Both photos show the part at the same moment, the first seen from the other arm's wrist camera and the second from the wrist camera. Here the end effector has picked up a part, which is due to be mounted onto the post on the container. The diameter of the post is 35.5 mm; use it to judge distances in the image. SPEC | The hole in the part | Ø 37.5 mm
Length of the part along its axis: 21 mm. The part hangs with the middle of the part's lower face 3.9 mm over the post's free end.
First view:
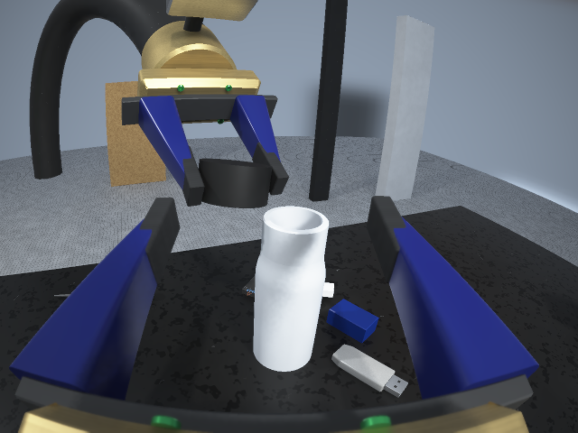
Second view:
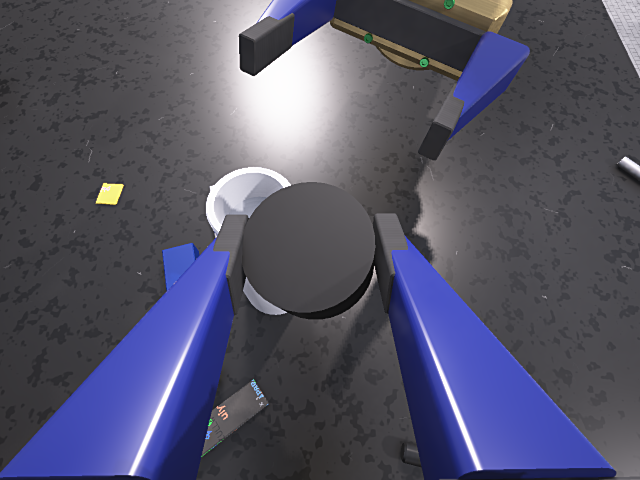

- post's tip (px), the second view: (250, 202)
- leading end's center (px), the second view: (316, 261)
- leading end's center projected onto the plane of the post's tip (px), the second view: (316, 265)
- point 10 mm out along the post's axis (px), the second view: (246, 188)
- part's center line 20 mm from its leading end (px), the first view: (235, 164)
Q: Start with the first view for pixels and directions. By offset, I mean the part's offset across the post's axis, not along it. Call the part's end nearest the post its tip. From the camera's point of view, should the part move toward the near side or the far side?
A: Toward the near side.
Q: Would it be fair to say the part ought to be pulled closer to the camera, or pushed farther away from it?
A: pulled
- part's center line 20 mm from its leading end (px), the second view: (306, 244)
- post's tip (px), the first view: (295, 218)
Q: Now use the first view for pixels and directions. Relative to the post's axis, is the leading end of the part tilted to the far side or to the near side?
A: near side
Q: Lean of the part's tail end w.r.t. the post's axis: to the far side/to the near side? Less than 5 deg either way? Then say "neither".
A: far side
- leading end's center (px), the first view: (231, 200)
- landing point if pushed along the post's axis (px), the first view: (231, 206)
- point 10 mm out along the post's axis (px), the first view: (297, 200)
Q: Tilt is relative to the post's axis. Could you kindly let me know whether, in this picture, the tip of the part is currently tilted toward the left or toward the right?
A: The tip is tilted toward the left.
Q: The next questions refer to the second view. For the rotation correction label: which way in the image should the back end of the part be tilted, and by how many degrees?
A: Right, 10°
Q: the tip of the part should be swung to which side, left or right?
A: left
